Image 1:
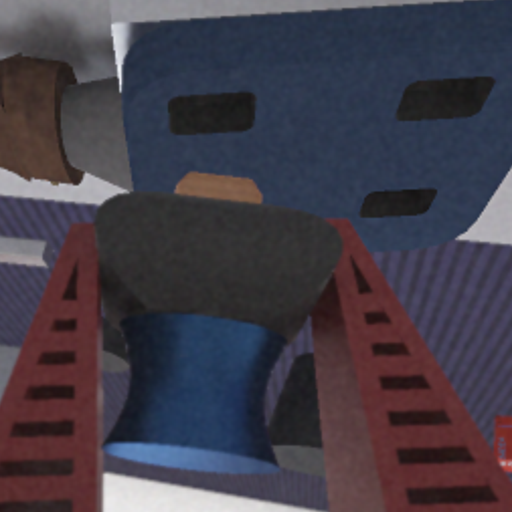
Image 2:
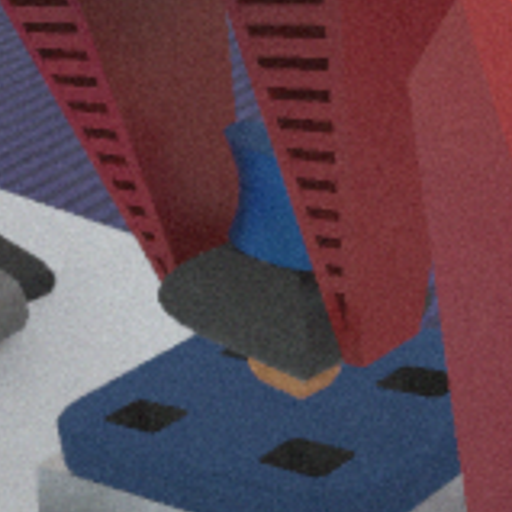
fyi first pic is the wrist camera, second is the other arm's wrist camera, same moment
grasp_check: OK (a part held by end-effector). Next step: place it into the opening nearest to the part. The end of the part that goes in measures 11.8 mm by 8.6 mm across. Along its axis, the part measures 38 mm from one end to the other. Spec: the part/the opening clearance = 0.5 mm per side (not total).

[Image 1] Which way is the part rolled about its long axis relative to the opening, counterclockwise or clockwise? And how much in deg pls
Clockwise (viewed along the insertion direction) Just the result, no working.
5° clockwise
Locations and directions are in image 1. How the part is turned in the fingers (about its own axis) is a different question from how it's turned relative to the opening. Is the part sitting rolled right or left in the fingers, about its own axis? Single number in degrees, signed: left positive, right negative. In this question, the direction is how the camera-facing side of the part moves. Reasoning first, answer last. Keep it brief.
Across its leading end, its midline runs from (184, 184) to (251, 192)
Square in the fingers, that would run from (184, 184) to (251, 192)
So it's rolled about 0°
So: 0
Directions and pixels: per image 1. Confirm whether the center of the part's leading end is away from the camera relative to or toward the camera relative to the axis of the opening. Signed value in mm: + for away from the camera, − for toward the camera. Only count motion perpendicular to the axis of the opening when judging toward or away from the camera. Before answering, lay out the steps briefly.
Image 1: leading end at (218, 188), opening at (211, 114)
Image 2: leading end at (293, 379), opening at (306, 457)
Let g be the gap along the axis, d the offset away from image 1's camera, and s the offset to the right in image 1
s ≈ 0.0 mm
In image 1 it looks 10.2 mm out along the axis: 0.81 g + 0.59 d = 10.2
In image 2 it looks 0.0 mm across the axis (right is positive): 0.62 d - 0.79 s = 0.0
Solving: g = 12.6 mm, d = 0.0 mm
So: 0.0
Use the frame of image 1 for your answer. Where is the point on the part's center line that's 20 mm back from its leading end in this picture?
(204, 319)
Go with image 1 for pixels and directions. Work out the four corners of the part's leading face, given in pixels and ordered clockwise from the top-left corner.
(186, 171), (255, 179), (248, 204), (183, 196)
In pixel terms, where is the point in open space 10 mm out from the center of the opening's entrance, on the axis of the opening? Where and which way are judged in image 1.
(216, 172)
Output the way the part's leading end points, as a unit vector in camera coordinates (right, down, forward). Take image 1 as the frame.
[0.12, -0.91, 0.40]
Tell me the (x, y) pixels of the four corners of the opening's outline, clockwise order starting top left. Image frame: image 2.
(253, 461), (293, 436), (360, 452), (321, 479)
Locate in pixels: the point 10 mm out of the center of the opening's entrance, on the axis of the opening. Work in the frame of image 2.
(296, 396)
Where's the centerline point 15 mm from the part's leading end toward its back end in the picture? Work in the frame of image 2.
(291, 289)
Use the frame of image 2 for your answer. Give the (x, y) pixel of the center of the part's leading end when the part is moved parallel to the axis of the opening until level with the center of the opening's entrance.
(306, 457)
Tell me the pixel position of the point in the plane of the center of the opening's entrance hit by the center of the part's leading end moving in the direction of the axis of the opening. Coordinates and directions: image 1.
(212, 114)
